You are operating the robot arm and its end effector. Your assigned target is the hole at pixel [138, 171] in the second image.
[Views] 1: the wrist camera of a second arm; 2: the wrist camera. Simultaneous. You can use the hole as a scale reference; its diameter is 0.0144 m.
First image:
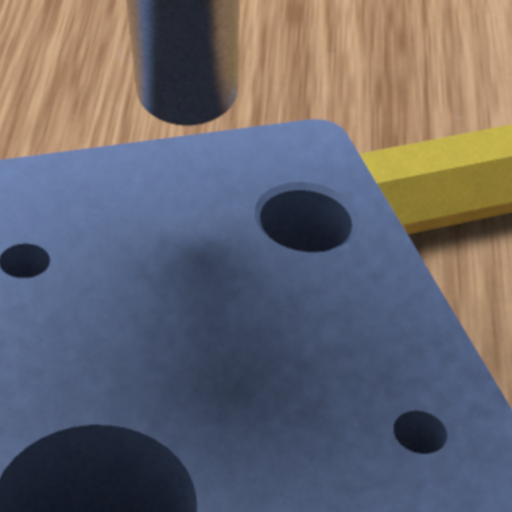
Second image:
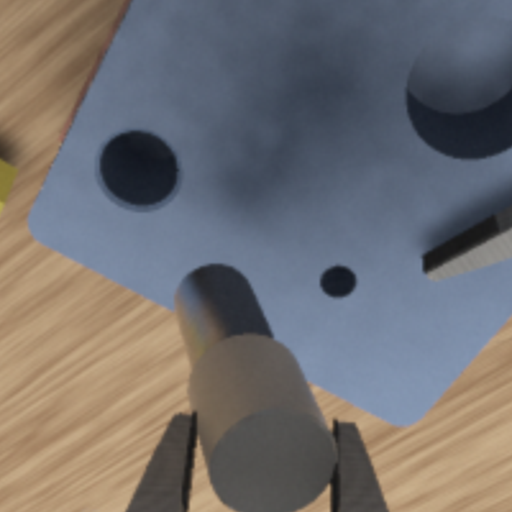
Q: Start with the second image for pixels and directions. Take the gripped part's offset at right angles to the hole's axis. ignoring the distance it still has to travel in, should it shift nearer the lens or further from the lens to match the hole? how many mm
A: nearer the lens, 9 mm
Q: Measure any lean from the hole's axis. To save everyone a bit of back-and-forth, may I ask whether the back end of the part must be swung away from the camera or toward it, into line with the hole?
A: Away
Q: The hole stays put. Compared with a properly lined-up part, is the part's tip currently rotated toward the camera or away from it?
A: The tip is rotated 9.1° away from the camera.
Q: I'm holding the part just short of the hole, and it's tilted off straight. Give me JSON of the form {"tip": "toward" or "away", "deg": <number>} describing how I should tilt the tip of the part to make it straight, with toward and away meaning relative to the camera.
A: {"tip": "toward", "deg": 9.1}
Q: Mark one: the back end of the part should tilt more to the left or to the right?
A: left
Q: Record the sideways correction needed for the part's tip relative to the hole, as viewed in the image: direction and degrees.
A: Right, 11.0°
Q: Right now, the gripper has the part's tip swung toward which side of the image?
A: Left
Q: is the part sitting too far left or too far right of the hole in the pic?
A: too far right
